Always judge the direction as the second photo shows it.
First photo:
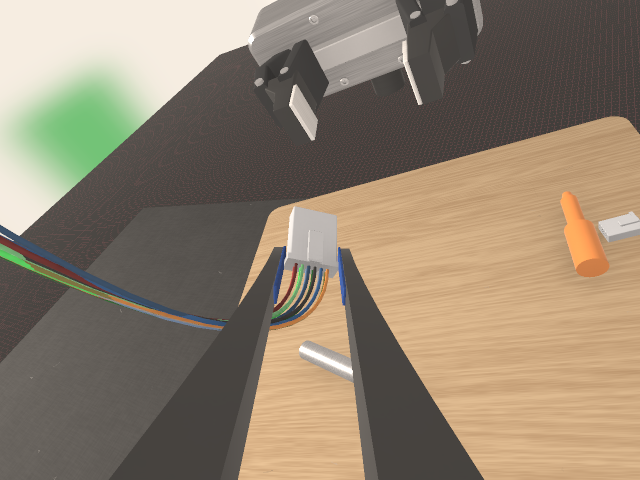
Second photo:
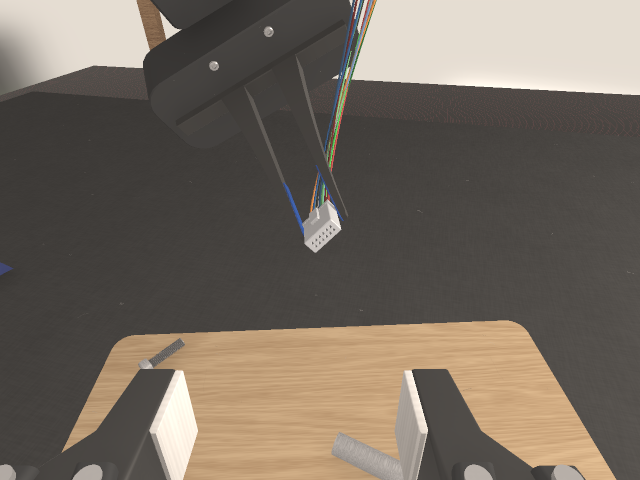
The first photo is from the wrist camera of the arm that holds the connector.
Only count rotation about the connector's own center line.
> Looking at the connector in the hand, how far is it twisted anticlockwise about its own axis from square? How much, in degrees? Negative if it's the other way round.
17
